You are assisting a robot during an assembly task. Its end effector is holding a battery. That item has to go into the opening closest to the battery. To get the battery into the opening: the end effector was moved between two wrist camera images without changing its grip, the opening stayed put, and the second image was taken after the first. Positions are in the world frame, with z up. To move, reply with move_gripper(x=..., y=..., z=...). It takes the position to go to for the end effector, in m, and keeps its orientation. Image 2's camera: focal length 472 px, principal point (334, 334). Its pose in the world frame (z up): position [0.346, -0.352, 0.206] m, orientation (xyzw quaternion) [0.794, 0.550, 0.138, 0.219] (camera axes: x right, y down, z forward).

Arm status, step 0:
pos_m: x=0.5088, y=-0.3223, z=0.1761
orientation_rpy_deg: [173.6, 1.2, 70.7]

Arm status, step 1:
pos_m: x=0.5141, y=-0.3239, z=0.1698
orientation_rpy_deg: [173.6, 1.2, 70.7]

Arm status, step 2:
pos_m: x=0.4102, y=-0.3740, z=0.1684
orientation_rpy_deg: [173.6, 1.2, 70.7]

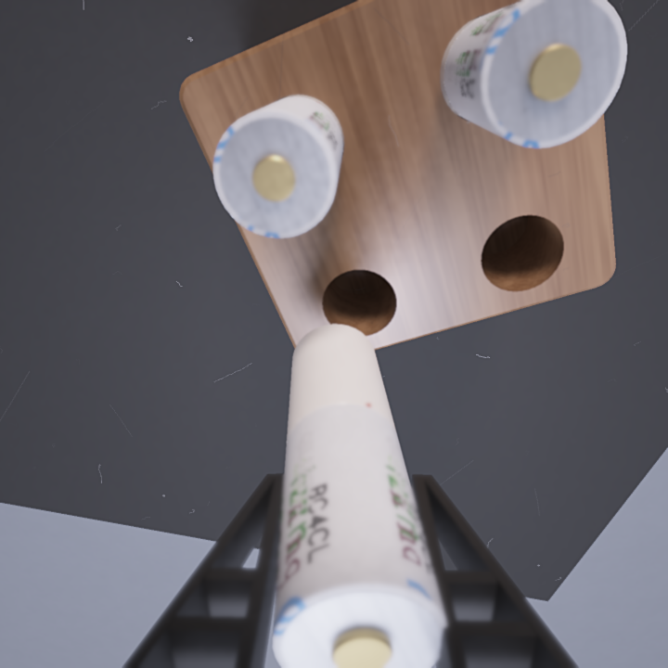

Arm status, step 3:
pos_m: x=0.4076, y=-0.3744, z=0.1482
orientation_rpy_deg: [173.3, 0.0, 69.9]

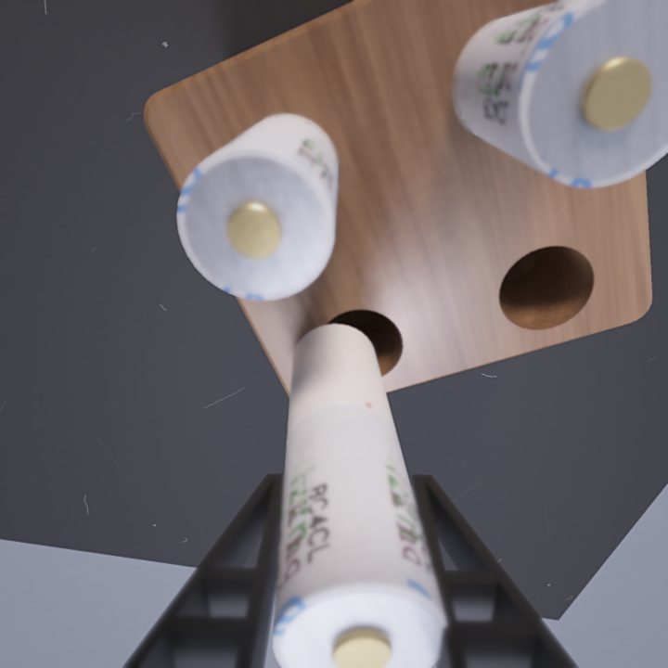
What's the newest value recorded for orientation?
[173.3, 0.0, 69.9]
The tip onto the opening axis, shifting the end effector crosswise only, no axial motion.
move_gripper(x=0.4066, y=-0.3670, z=0.1482)
